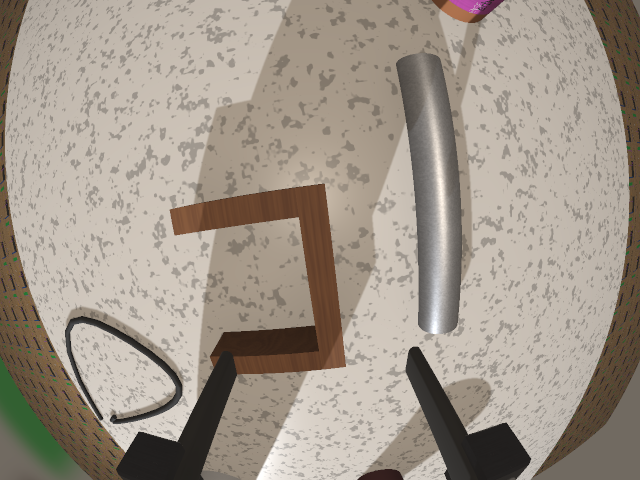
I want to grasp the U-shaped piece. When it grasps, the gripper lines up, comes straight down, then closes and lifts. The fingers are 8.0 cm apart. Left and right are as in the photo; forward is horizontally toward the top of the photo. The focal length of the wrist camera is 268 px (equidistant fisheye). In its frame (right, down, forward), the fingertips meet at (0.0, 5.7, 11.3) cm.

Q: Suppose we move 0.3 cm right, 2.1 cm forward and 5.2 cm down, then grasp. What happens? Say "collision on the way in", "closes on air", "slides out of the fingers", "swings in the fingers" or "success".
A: slides out of the fingers
